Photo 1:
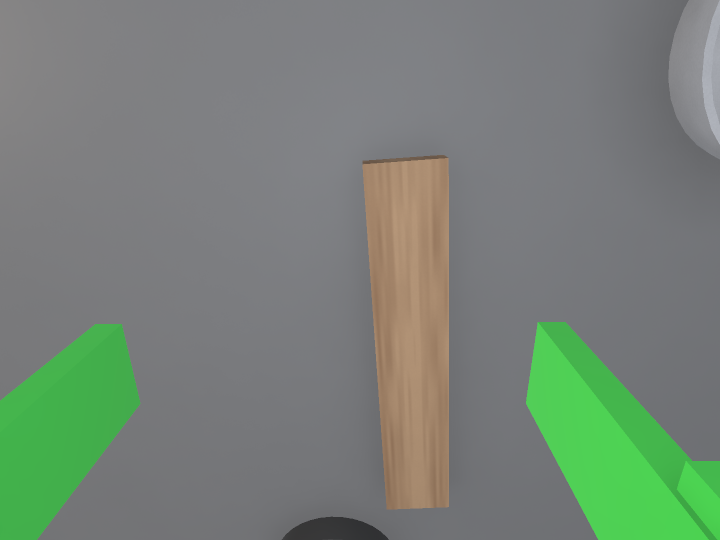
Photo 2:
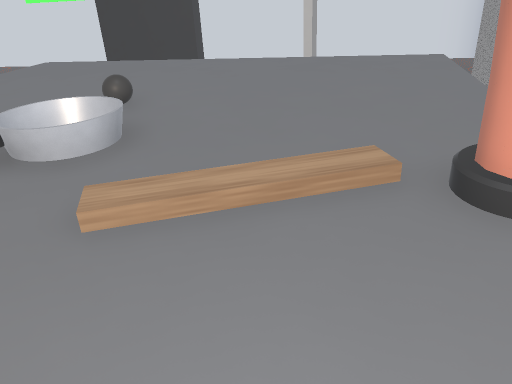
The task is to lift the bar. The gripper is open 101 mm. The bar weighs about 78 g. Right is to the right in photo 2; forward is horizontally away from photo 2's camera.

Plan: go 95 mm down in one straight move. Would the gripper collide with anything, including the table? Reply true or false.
false
